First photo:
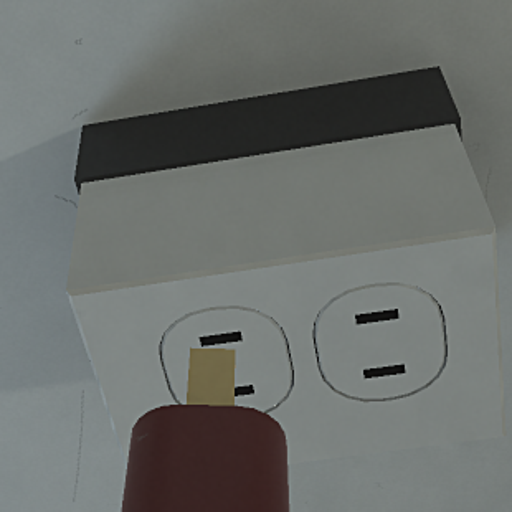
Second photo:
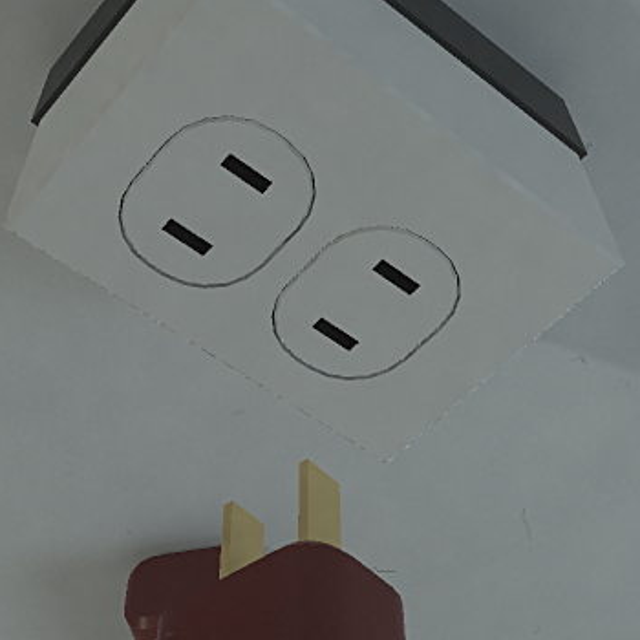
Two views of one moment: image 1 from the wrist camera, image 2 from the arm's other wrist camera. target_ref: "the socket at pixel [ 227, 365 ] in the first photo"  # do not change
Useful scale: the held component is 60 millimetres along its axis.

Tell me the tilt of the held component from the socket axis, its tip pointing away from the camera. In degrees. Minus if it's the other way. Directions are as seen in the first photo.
4

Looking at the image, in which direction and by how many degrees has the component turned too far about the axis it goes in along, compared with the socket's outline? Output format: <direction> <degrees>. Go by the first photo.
clockwise 10

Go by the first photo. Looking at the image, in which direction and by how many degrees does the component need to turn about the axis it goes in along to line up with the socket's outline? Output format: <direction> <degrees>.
counterclockwise 10

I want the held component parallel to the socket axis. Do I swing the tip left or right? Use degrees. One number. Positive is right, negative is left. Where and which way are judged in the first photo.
-3

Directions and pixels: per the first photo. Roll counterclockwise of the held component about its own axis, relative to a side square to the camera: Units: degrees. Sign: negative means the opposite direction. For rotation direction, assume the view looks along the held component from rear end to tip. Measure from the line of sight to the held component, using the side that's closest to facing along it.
2

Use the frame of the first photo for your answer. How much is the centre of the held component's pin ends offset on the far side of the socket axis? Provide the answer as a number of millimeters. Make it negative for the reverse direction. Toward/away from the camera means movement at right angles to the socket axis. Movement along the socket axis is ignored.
-18

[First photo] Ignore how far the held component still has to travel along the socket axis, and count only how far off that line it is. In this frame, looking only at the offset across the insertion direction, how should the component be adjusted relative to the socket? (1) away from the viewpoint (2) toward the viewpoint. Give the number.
1

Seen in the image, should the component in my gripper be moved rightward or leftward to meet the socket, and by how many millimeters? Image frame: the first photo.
Rightward, 2 mm

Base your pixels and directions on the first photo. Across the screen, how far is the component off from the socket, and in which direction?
2 mm to the left
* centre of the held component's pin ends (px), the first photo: [212, 385]
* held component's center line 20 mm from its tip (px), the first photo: [208, 495]
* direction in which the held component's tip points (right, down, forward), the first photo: [0.06, -0.48, 0.88]
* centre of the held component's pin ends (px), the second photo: [281, 492]
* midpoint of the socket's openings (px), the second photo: [365, 306]
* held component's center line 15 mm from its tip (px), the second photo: [279, 592]
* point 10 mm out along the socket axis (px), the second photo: [370, 352]
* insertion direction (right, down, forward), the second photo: [0.00, -0.53, 0.85]
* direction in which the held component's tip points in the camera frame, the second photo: [0.02, -0.60, 0.80]
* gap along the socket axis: 21 mm
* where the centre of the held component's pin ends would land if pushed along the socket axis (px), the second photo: [280, 382]
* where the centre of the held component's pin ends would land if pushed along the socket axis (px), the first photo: [210, 285]

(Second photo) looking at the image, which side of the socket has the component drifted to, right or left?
left

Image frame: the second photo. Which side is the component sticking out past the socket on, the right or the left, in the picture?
left
